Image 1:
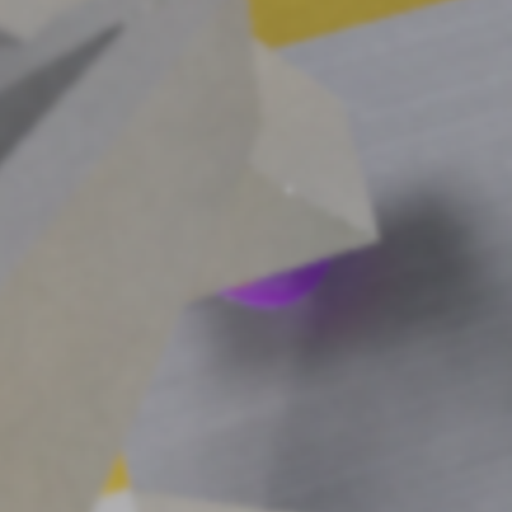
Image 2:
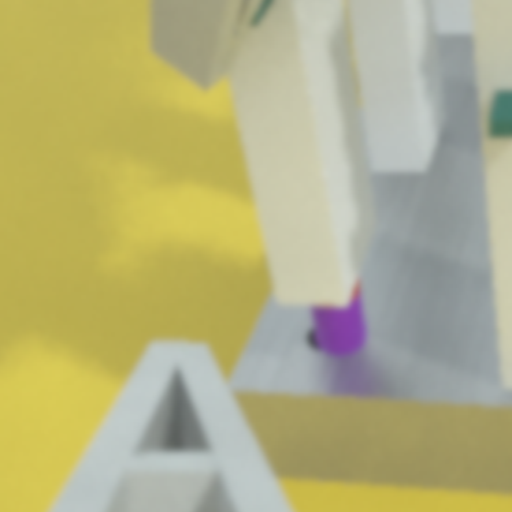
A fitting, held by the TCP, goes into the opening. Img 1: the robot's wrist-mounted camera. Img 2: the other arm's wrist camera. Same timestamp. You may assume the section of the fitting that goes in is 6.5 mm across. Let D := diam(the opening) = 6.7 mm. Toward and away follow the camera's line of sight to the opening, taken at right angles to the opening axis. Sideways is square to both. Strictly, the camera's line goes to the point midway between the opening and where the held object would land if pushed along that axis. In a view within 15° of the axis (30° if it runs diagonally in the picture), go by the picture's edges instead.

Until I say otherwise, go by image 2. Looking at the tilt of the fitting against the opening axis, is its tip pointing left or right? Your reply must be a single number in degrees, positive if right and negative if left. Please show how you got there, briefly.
Tip at (342, 340)
30 mm back along its center line: (304, 129)
If it were straight, that would be at (304, 129)
The difference has a component of 0.0 px right
At about 9.12 px/mm, that's 0.0 / 9.12 = 0.0 mm
Its rear end leans asin(0.0 / 30) = 0° that way
Final answer: 0
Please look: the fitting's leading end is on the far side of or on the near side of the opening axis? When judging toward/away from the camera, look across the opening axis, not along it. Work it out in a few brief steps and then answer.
Image 2: tip at (342, 340), opening at (332, 335)
Image 1: tip at (275, 252), opening at (289, 221)
Let g be the gap along the axis, d the offset away from image 2's camera, and s the offset to the right in image 2
s ≈ 1.1 mm
In image 2 it looks -0.9 mm out along the axis: 0.79 g + 0.62 d = -0.9
In image 1 it looks 1.9 mm across the axis (down is positive): -0.92 d + 0.38 s = 1.9
Solving: g = 0.1 mm, d = -1.6 mm
Final answer: near side
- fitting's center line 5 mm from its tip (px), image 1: (247, 239)
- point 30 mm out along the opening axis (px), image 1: (86, 115)
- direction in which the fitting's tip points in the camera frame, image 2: [0.08, 0.79, 0.61]
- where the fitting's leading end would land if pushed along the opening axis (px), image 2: (343, 341)
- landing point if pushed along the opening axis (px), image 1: (276, 253)
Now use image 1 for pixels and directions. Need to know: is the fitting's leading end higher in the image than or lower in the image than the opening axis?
lower
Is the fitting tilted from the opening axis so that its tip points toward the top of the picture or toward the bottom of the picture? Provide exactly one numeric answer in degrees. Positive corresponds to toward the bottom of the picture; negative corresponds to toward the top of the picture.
0
